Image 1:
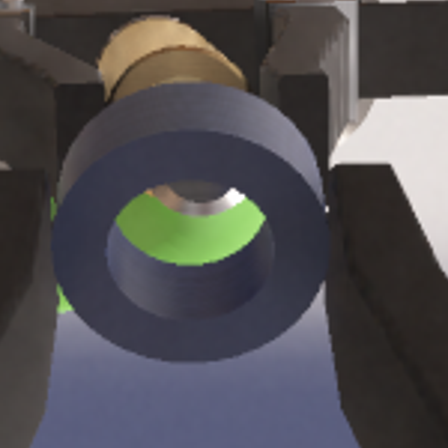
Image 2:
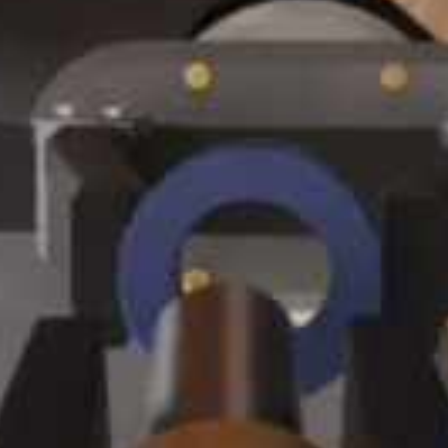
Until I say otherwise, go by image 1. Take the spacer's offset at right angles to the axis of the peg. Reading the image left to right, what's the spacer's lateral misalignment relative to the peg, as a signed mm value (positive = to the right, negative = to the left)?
-2.5 mm
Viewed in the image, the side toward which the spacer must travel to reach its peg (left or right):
Right
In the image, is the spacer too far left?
Yes
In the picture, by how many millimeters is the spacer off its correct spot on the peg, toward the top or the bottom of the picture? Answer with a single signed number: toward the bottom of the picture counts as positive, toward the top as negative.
+1.6 mm
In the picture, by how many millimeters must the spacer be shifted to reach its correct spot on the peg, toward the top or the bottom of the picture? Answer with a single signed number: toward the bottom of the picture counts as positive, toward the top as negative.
-1.6 mm
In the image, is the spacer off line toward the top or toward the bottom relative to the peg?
Toward the bottom
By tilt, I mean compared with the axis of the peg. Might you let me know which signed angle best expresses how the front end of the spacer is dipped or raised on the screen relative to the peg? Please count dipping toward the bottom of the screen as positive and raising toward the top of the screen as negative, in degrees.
-20°
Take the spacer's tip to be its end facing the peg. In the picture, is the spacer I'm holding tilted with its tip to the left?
No
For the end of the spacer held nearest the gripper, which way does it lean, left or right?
left
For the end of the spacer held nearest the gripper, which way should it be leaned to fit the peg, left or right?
right
